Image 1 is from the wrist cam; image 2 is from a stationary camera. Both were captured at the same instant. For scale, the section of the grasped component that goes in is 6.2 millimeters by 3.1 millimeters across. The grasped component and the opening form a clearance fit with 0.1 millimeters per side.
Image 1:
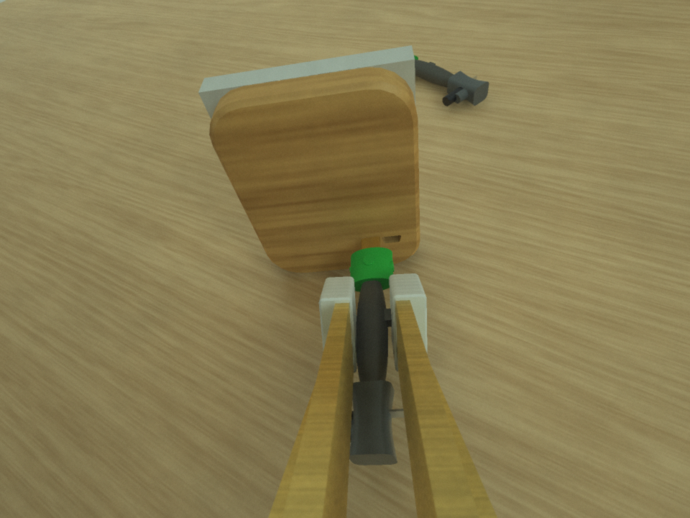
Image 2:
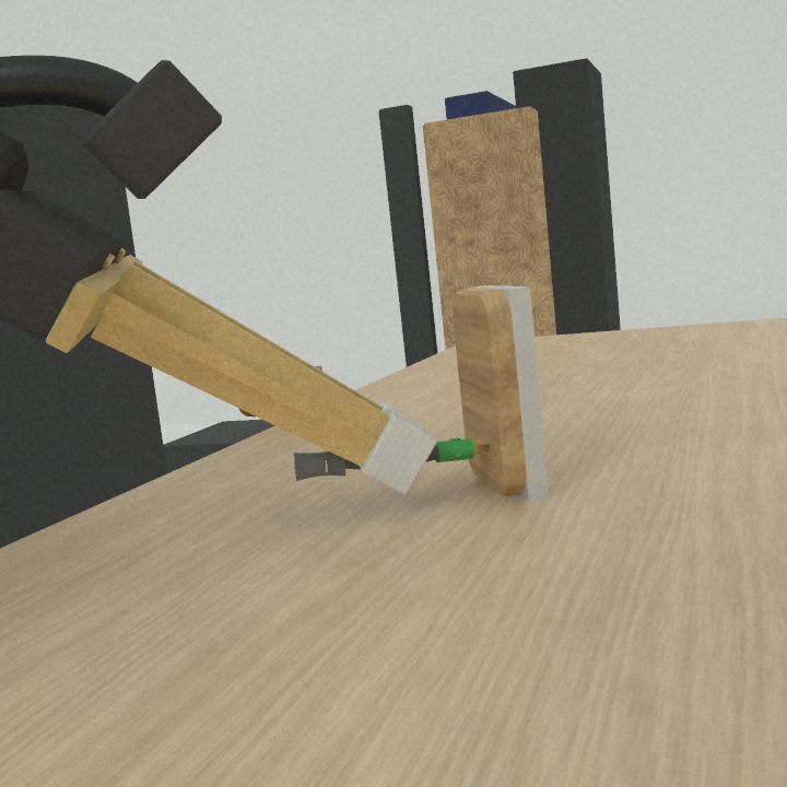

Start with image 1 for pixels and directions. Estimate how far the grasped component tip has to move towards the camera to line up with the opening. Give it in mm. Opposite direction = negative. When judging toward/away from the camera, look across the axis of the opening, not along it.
-0.8
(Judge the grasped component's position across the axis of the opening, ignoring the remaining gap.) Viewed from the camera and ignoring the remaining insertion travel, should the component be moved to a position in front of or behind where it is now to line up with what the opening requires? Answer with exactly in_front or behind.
behind
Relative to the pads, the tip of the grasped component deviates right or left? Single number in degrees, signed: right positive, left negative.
2
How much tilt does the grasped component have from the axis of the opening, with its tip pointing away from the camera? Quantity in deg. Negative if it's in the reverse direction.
2
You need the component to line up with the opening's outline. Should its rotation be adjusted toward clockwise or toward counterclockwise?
It should be adjusted toward clockwise.
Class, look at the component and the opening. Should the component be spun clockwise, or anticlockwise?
clockwise
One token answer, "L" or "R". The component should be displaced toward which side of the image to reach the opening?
R
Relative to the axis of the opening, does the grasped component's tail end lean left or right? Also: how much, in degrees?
Left, 2°
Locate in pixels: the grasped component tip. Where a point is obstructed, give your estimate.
(371,240)
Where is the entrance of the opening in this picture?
(391,239)
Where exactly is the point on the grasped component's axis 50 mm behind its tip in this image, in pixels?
(372,390)
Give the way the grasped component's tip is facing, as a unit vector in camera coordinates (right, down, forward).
[0.04, -0.77, 0.64]
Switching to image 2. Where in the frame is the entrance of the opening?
(494,453)
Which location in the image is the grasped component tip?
(488,447)
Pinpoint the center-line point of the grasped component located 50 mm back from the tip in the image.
(342,461)
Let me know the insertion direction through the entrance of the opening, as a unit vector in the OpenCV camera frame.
[0.98, -0.13, 0.15]
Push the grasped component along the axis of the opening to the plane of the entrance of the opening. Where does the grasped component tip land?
(489,446)
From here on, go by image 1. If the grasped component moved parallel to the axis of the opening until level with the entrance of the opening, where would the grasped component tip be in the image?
(371,239)
